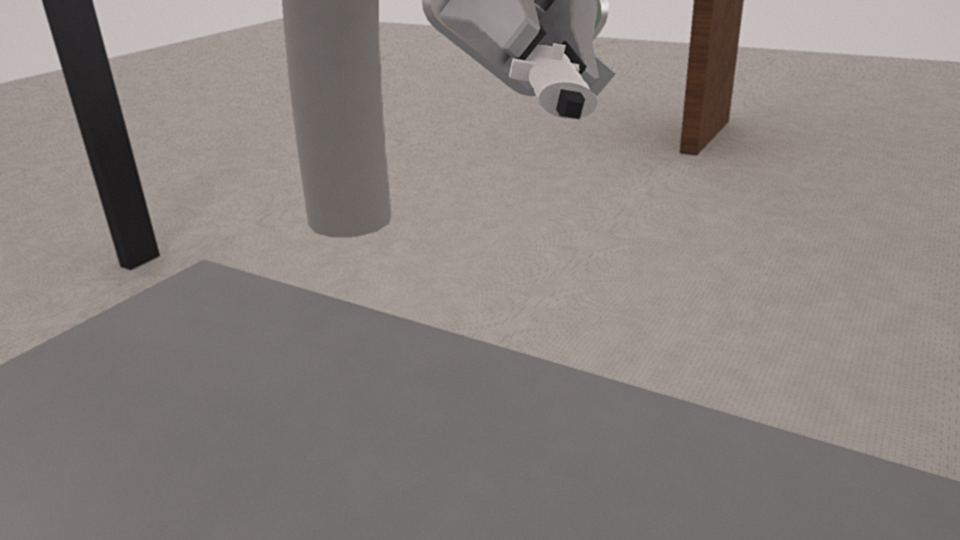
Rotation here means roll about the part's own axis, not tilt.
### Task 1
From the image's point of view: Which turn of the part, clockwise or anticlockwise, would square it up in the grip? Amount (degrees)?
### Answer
Clockwise, 28°
